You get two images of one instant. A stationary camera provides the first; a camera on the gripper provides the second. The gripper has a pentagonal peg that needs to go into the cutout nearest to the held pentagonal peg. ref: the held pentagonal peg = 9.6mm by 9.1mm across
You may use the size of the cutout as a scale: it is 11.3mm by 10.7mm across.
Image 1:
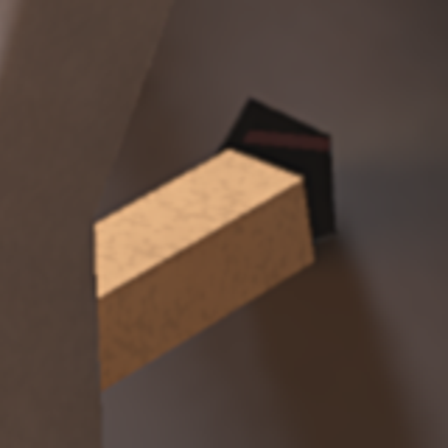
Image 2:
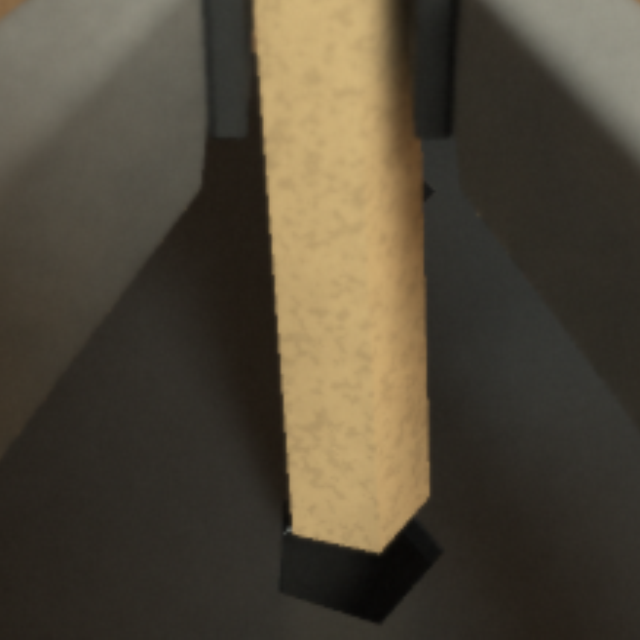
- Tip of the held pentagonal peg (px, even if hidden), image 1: (263, 214)
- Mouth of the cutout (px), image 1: (275, 179)
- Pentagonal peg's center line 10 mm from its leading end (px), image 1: (182, 261)
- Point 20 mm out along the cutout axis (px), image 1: (94, 245)
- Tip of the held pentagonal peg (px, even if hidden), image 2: (355, 506)
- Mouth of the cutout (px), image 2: (353, 547)
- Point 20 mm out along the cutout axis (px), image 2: (355, 333)
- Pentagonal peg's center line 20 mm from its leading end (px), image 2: (343, 268)
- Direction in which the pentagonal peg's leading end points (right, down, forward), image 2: [0.04, 0.89, 0.45]
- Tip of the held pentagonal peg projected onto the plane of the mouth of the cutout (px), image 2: (354, 521)
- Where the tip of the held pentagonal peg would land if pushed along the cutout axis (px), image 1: (276, 209)
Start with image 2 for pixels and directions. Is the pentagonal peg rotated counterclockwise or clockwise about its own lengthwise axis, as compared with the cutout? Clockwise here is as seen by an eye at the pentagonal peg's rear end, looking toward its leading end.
Counterclockwise
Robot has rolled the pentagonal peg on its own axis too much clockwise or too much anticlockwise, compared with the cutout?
anticlockwise
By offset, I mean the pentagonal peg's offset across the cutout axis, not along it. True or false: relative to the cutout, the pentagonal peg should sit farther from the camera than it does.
False
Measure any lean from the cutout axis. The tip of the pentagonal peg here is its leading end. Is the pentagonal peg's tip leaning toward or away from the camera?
It's leaning toward the camera.
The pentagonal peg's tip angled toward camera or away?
toward
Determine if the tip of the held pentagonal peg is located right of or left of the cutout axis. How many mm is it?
0 mm
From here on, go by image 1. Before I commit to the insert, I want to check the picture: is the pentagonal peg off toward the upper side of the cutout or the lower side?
It's off toward the lower side in the picture.
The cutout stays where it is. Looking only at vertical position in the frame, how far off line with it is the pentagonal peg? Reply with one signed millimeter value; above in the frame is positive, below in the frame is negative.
-2 mm
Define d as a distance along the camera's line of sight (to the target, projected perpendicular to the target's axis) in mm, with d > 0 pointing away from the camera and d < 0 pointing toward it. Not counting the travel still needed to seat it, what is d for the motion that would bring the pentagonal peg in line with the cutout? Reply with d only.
-1
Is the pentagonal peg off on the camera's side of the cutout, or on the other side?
the other side
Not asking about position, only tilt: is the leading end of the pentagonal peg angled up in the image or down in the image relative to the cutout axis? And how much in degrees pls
6 degrees up
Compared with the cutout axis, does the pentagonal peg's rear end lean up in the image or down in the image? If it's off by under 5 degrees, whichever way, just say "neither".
Down
